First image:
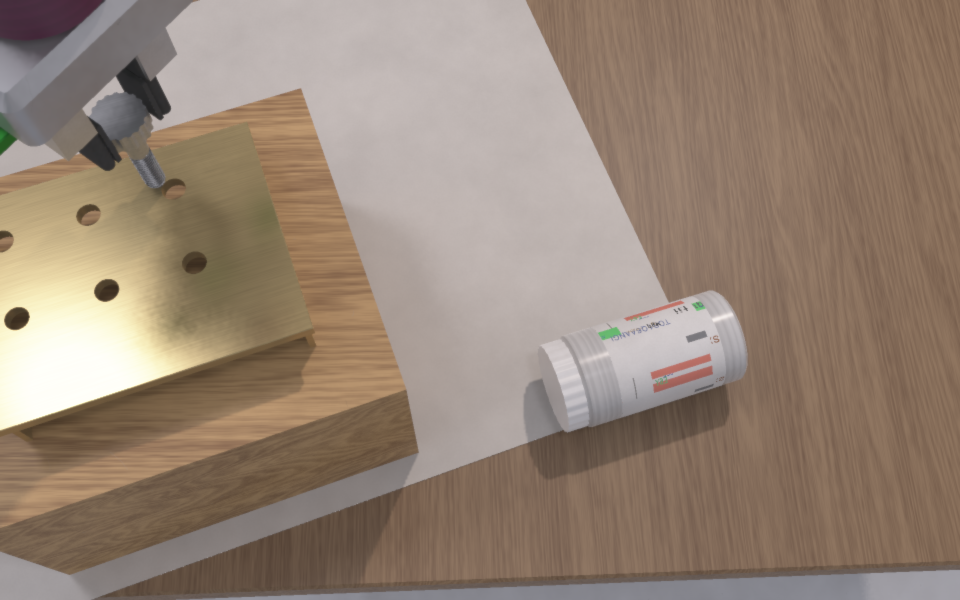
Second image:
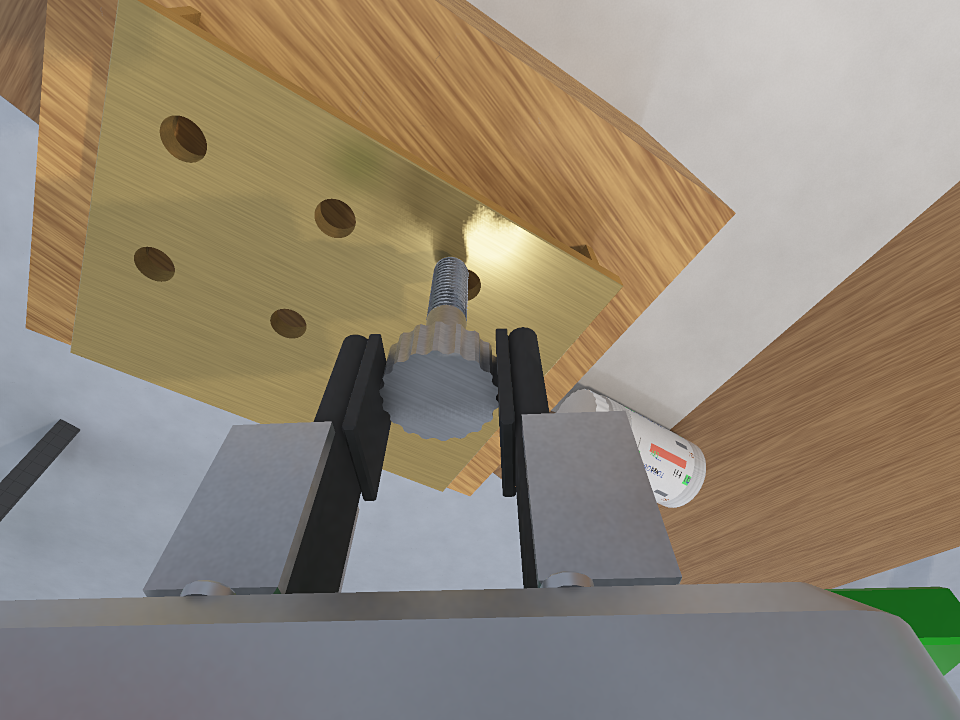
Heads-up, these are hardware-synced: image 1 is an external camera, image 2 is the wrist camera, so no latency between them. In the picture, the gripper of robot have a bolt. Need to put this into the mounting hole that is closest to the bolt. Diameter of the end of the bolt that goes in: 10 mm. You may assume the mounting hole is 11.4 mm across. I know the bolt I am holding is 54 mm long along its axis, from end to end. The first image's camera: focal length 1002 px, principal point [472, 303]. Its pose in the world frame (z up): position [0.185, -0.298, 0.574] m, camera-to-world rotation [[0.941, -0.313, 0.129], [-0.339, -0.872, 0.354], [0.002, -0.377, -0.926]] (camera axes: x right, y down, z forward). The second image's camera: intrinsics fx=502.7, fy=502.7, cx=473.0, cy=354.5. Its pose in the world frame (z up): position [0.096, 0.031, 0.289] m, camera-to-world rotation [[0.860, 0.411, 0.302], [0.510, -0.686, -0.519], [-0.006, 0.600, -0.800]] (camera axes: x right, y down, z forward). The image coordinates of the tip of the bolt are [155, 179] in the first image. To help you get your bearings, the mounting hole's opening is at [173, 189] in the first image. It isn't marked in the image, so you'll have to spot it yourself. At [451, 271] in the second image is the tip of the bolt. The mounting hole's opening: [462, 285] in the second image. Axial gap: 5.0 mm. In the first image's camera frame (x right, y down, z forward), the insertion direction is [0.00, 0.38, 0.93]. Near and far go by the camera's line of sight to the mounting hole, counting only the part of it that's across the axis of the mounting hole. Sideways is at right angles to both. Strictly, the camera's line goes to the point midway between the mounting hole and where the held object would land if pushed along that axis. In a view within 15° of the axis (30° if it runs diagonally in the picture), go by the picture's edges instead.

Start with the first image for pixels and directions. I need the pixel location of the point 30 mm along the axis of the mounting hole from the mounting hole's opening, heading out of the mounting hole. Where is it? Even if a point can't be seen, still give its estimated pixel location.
[155, 156]

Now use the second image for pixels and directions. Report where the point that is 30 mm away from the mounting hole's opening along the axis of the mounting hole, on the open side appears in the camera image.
[459, 343]

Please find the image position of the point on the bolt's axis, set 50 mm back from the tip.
[440, 385]

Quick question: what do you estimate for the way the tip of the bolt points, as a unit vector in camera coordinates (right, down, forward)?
[0.01, -0.60, 0.80]

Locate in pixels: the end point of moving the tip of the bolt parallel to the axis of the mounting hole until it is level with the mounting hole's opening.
[451, 263]

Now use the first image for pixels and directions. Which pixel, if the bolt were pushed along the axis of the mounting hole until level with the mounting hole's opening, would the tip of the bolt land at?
[158, 184]

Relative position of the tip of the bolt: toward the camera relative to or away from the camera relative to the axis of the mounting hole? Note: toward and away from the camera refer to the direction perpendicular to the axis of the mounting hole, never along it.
Away

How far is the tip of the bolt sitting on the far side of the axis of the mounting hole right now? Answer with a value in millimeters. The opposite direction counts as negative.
5.9

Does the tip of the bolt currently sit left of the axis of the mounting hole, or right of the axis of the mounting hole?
Left

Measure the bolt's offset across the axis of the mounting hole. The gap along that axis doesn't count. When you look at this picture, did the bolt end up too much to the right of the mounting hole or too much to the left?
left

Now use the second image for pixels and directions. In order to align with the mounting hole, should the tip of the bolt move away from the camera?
Yes

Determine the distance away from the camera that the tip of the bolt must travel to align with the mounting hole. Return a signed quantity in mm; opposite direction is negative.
6.9
